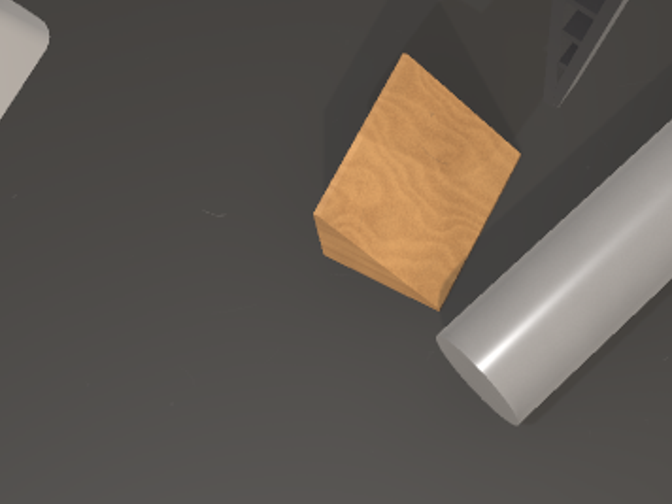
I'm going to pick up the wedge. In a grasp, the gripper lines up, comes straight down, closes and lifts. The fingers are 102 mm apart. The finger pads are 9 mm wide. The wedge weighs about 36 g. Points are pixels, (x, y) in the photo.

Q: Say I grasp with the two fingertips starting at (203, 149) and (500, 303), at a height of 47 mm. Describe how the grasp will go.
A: The fingers miss it, and close on air.
